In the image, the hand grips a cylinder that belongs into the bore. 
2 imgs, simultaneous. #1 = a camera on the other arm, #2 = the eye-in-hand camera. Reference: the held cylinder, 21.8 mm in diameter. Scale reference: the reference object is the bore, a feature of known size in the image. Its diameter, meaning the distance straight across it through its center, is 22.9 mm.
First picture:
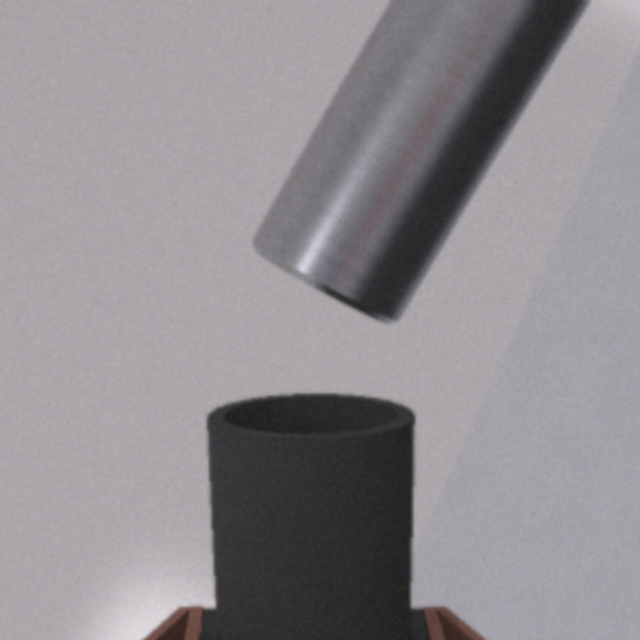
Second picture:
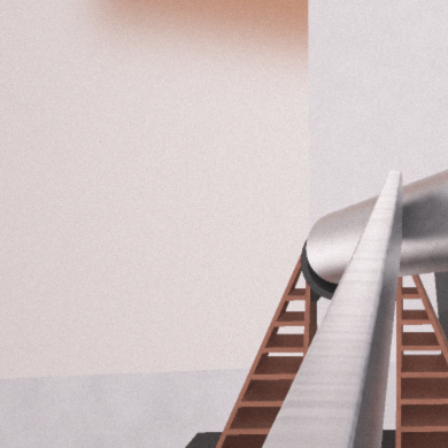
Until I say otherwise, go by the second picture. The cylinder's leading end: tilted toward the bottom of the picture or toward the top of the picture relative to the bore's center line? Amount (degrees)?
1° down
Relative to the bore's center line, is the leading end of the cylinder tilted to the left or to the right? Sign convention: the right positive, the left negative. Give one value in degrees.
-30
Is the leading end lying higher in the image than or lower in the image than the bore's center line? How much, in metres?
0.0022 m higher
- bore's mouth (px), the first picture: (310,413)
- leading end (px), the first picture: (322,286)
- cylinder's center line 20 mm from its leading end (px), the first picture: (398,154)
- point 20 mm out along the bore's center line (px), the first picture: (308,262)
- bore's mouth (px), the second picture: (341,258)
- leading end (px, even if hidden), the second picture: (339,247)
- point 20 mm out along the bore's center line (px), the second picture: (331,253)
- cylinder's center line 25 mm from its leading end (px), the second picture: (372,239)
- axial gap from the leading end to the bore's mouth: 0.0166 m
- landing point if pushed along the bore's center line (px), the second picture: (346,251)
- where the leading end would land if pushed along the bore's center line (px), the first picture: (323,409)
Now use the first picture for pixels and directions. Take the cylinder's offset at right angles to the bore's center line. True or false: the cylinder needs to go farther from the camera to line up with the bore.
False
